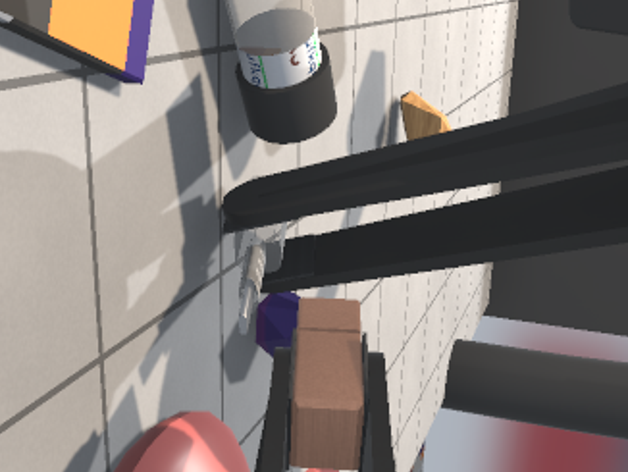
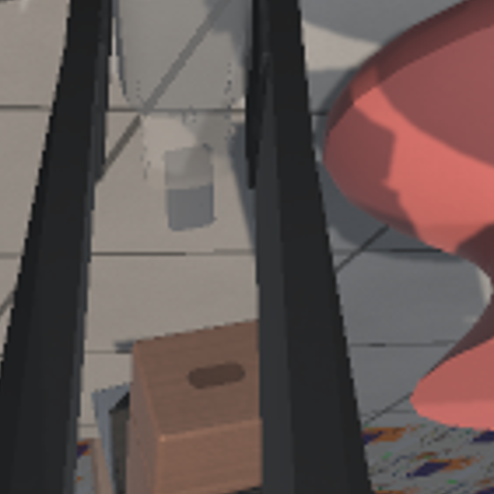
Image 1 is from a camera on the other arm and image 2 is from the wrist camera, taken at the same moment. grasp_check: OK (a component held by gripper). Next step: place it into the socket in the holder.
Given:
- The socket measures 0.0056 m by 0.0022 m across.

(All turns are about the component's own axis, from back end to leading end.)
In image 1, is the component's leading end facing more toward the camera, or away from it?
toward

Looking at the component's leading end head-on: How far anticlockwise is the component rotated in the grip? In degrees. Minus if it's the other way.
-13
